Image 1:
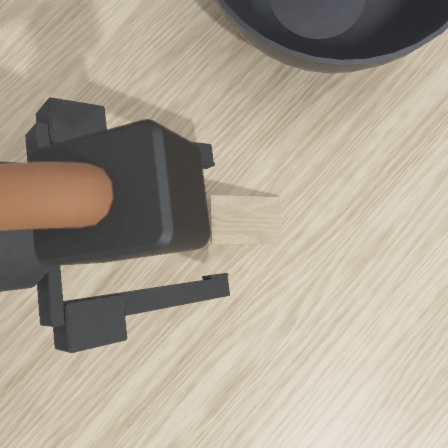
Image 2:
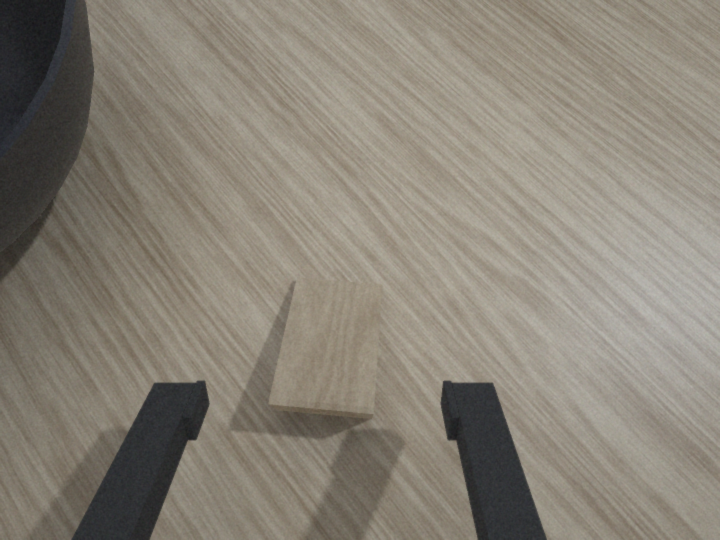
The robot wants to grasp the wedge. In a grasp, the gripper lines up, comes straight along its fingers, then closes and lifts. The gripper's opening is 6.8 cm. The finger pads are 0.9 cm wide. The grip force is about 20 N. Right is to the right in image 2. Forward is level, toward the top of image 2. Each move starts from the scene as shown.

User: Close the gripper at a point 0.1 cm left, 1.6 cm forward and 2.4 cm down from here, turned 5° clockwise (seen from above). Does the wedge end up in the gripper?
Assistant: Yes

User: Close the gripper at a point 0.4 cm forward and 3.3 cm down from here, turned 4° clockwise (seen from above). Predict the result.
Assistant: A finger hits the table on the way in.

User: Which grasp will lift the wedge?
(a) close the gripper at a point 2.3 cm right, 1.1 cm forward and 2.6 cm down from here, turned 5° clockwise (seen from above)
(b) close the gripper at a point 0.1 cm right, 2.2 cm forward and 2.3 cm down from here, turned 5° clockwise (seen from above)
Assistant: (b)

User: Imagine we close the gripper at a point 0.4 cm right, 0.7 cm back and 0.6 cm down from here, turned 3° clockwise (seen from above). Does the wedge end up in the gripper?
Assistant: No.

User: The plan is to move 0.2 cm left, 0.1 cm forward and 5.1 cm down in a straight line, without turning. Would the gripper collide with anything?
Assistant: Yes

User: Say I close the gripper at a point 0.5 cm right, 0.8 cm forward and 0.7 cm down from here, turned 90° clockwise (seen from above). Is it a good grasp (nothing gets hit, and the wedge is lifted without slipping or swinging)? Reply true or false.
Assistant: false
